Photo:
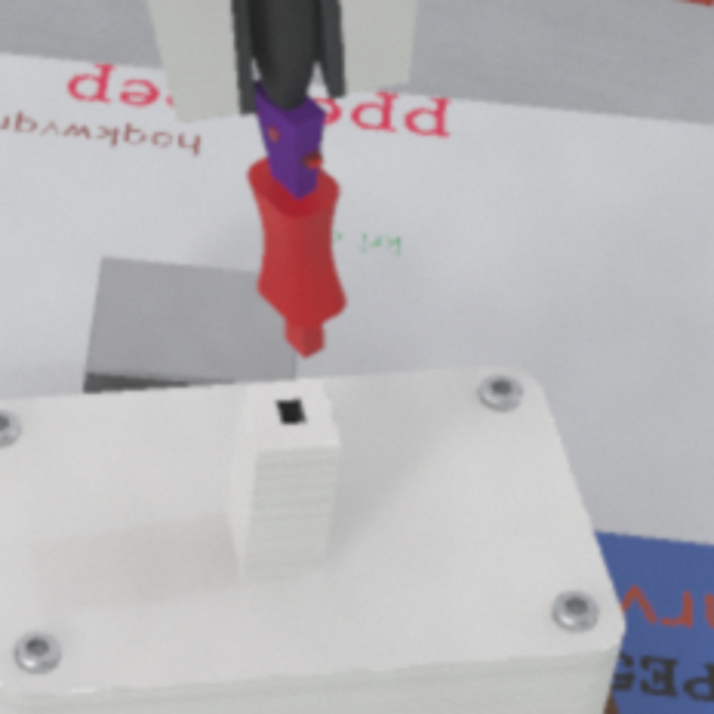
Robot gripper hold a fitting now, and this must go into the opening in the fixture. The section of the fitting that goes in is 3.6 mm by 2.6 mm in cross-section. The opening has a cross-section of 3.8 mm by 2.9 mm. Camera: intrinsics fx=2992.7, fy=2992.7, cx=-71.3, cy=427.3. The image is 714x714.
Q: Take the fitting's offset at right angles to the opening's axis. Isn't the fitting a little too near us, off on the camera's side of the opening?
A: Yes
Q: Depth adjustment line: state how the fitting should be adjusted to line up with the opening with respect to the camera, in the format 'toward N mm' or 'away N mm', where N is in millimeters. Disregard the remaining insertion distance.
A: away 1.0 mm
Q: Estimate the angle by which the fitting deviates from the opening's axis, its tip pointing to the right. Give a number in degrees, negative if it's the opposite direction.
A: 8
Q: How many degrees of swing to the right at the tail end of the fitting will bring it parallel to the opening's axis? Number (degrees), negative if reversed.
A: 8
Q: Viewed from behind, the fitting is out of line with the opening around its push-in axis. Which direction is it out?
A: Counterclockwise
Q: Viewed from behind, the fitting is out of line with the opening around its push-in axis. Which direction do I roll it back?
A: Clockwise
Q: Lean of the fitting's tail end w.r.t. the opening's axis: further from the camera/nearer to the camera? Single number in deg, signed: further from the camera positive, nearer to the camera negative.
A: -4
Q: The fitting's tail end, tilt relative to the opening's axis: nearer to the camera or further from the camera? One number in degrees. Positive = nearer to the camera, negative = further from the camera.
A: 4
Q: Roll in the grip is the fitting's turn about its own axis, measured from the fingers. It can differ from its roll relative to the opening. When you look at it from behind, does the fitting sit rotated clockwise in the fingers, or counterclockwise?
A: counterclockwise
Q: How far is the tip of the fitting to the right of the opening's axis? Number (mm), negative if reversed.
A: 0.6
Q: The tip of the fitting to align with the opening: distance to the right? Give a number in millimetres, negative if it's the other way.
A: -0.6
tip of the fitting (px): [305, 344]
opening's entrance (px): [291, 411]
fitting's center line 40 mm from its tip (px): [284, 63]
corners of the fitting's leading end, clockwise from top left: [285, 340], [305, 329], [325, 349], [304, 360]
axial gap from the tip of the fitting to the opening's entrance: 11.2 mm
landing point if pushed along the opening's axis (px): [295, 418]
